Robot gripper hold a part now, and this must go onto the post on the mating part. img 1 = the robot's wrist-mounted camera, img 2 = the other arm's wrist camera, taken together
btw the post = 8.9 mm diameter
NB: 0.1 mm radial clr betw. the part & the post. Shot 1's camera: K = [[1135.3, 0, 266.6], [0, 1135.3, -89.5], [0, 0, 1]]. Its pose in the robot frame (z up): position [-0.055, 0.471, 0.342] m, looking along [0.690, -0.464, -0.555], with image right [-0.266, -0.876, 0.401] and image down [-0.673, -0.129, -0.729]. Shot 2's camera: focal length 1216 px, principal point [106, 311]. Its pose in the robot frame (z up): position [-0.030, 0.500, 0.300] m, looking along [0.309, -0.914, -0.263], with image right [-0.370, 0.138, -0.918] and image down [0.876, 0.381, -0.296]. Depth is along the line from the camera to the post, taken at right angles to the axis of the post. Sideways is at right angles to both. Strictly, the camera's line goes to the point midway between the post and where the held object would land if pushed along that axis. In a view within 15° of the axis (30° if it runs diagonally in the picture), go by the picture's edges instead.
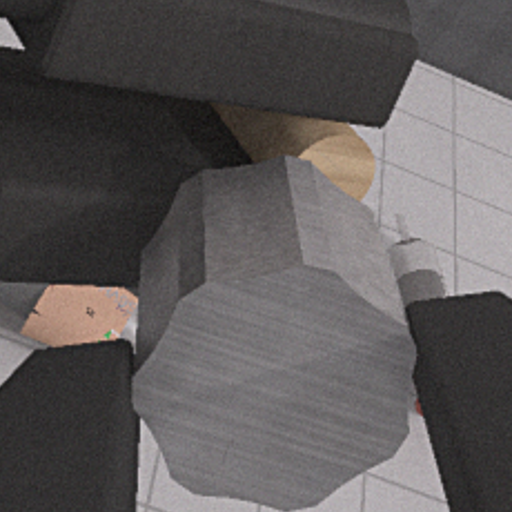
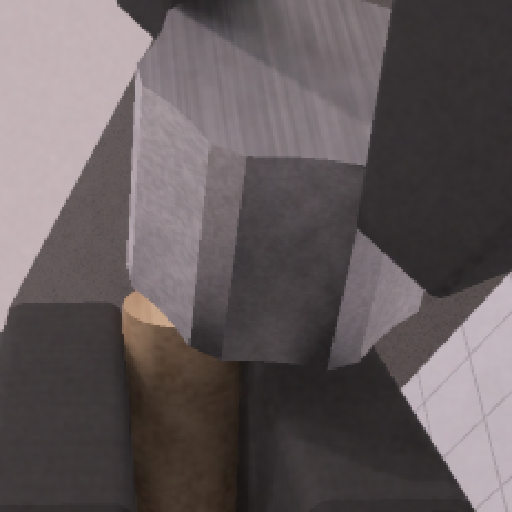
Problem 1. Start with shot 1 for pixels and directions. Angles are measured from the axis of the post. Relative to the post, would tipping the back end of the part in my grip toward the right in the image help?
Yes
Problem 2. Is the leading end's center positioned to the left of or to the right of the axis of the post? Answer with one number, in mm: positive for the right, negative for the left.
-8.6
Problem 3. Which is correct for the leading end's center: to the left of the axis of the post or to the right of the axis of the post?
left
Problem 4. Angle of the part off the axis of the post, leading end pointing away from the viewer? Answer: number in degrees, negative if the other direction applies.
16
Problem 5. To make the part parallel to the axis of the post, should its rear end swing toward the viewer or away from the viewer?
away
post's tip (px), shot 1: [330, 179]
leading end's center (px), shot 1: [263, 262]
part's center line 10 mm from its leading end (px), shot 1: [271, 339]
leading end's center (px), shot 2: [273, 269]
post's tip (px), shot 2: [183, 303]
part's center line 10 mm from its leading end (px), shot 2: [292, 146]
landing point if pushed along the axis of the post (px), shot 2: [270, 341]
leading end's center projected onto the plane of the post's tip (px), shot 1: [238, 225]
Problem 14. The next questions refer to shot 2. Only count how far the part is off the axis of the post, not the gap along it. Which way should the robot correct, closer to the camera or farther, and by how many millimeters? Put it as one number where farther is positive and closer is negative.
+6.4 mm
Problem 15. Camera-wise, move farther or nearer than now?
Farther
